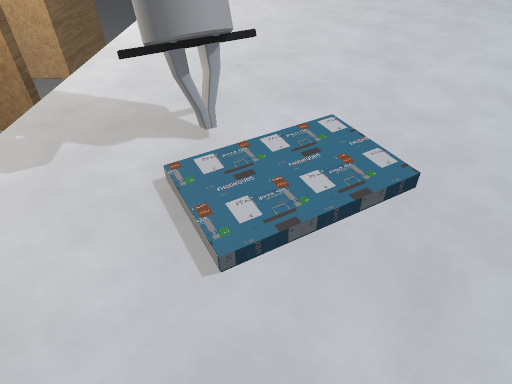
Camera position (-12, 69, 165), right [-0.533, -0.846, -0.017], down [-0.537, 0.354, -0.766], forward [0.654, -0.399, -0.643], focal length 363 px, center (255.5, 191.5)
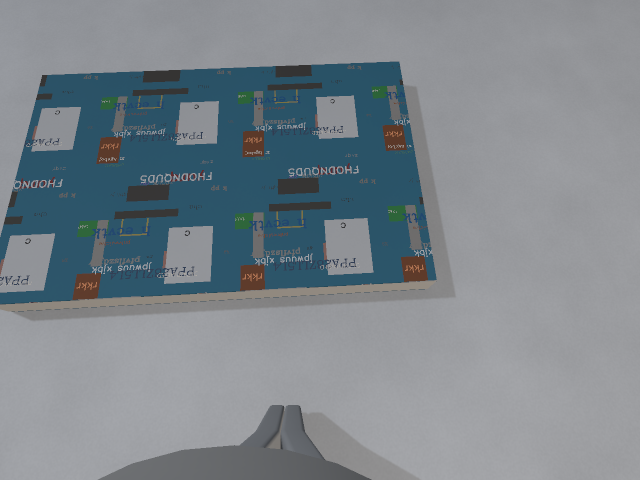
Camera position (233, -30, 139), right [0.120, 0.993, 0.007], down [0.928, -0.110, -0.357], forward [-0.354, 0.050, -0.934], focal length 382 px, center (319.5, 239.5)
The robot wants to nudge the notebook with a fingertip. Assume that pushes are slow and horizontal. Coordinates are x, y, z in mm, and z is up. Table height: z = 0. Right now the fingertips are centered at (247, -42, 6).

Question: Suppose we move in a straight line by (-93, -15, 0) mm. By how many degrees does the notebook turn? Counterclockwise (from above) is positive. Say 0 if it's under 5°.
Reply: 0

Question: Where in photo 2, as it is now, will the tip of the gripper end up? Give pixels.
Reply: (226, 183)

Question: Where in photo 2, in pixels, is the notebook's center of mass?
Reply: (222, 175)

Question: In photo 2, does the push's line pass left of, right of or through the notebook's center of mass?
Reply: Through it
